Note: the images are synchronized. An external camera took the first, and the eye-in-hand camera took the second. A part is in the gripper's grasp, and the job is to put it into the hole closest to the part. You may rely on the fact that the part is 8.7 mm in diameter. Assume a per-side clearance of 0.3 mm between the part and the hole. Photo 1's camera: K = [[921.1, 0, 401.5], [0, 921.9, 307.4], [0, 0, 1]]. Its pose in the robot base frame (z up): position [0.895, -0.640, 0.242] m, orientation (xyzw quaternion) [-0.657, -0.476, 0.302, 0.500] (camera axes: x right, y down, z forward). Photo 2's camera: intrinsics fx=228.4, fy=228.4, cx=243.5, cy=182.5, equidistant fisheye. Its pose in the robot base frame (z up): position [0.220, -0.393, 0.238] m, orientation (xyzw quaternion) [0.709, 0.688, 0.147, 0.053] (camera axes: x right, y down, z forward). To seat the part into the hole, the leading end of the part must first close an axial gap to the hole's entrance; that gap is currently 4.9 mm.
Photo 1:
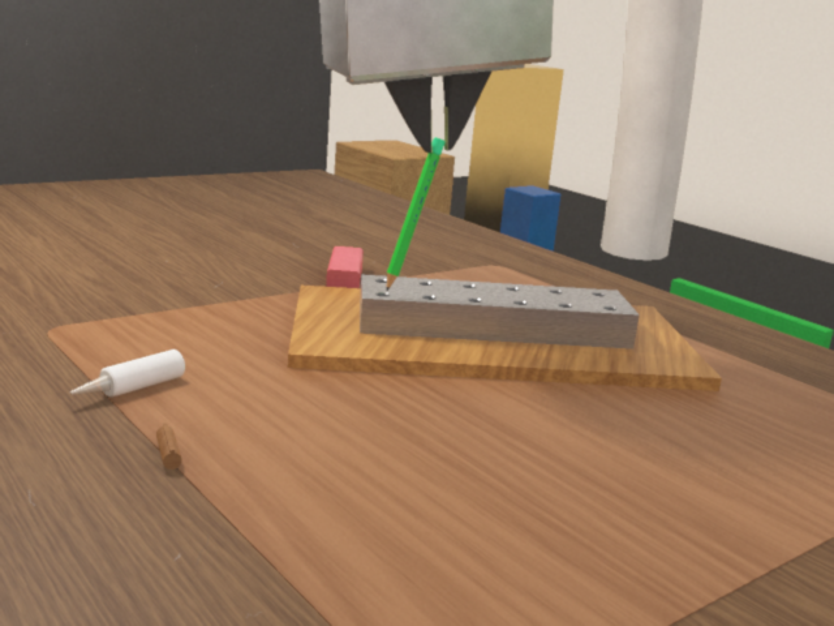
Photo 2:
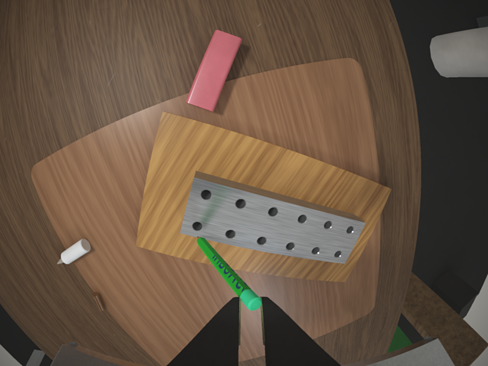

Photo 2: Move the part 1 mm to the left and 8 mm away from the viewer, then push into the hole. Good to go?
No. That move goes the wrong way. Tilt the part's rear end 17 degrees to the left and 11 degrees away from the viewer, pivoting on its leading end. Shift the part 1 mm to the left and 8 mm toward the viewer. Then push it straight in.
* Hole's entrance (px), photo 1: (382, 294)
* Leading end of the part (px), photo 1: (386, 291)
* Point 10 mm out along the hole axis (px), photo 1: (383, 280)
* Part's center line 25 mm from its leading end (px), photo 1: (398, 257)
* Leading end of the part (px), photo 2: (197, 236)
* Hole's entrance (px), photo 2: (197, 226)
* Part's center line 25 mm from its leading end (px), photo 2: (205, 246)
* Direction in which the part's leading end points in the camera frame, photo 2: [-0.45, -0.13, 0.89]
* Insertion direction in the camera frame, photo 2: [-0.14, -0.28, 0.95]
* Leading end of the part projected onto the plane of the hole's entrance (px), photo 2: (197, 234)
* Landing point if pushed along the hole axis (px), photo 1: (386, 298)

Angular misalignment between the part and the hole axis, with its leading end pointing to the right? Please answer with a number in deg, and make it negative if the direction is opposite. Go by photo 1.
-15
